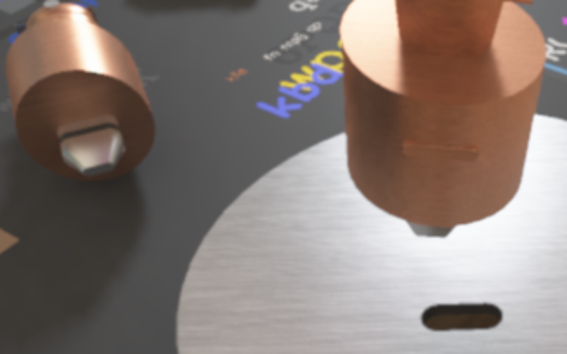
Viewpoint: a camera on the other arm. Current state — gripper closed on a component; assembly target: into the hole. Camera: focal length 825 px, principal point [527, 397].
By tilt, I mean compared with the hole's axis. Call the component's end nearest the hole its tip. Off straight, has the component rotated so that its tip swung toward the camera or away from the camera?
Away from the camera
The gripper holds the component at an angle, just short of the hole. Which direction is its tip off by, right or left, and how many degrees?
Left, 7 degrees
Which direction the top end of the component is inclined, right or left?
It is inclined to the right.
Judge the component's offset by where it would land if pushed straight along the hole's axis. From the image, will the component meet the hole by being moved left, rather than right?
No
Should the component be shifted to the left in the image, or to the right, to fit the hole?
It should be shifted to the right.
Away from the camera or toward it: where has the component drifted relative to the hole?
Away from it
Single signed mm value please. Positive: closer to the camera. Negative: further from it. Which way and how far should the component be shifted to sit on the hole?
10.7
